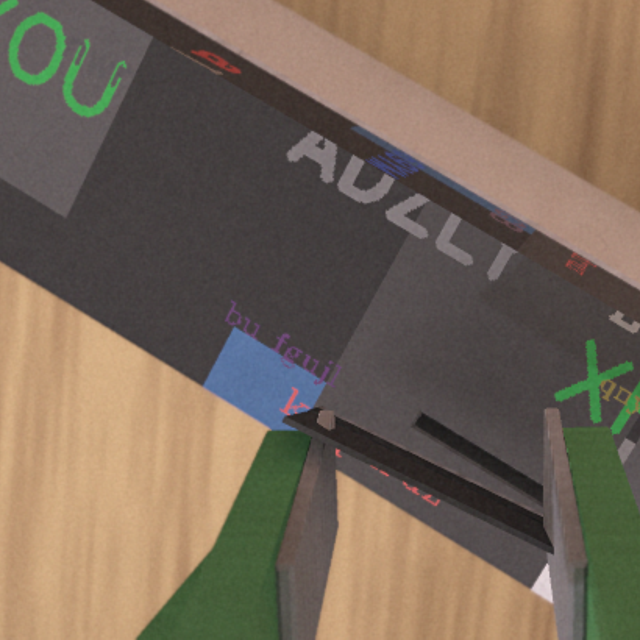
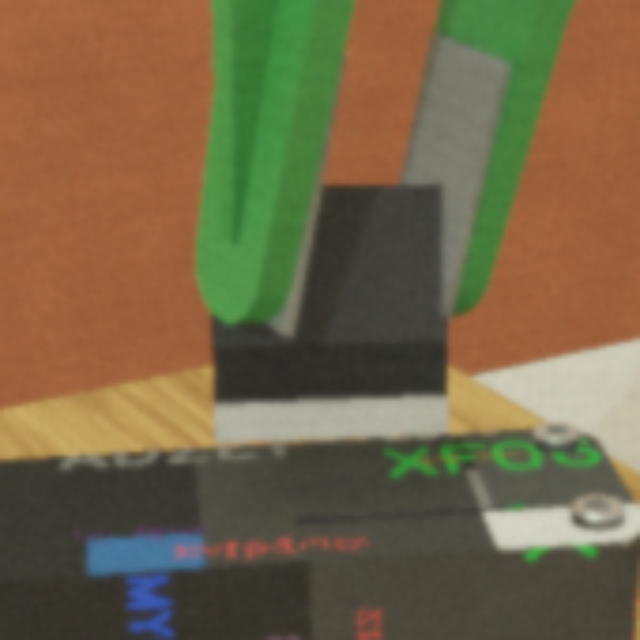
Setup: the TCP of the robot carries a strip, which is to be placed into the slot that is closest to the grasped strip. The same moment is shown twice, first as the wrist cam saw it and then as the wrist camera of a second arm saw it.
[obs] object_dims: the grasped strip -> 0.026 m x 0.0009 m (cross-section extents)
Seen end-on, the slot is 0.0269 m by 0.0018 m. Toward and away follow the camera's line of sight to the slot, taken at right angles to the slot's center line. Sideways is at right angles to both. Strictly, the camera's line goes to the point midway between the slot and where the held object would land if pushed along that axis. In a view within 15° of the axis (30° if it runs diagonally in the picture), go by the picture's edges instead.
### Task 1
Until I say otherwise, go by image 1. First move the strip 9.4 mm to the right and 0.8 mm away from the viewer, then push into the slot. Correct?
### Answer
No. Tilt the strip's back end 2.5 deg to the left and 18.4 deg away from the viewer, pivoting on its leading end. Turn it 5.0 deg clockwise, as seen from its back end. Then make that move, and guide it straight in.

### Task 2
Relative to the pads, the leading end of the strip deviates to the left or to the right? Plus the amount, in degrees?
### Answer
0.0 deg

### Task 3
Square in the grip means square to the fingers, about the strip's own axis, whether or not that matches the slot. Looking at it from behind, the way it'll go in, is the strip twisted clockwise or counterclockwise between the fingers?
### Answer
clockwise

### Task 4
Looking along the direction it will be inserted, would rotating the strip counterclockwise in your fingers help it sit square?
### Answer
Yes
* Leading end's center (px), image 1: [430, 463]
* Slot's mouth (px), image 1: [519, 481]
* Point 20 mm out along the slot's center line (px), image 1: [490, 553]
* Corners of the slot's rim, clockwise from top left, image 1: [421, 412], [627, 538], [619, 551], [413, 425]
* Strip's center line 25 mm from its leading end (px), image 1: [421, 485]
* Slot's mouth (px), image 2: [417, 512]
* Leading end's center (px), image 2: [332, 437]
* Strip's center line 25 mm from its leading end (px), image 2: [327, 197]
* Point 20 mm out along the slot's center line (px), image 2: [419, 339]
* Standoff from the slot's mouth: 9.4 mm
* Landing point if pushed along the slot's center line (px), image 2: [334, 516]
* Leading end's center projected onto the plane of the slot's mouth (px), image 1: [448, 435]
